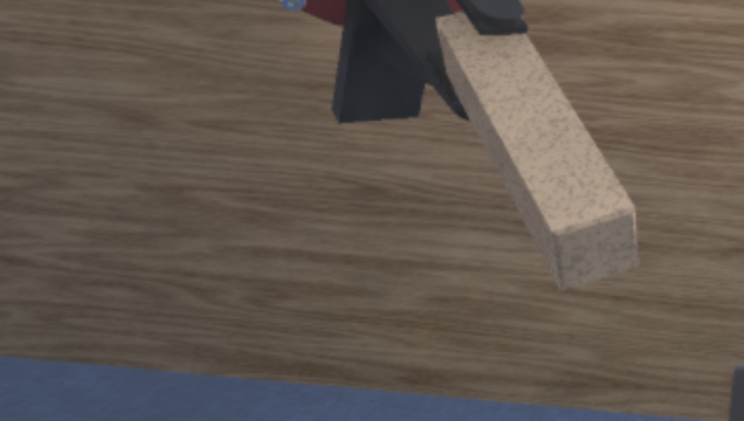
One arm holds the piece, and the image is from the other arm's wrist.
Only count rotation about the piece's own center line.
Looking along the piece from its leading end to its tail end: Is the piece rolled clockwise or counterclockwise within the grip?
Counterclockwise
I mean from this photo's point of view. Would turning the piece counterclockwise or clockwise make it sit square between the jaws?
Clockwise
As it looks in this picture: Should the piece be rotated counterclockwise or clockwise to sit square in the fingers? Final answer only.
Clockwise
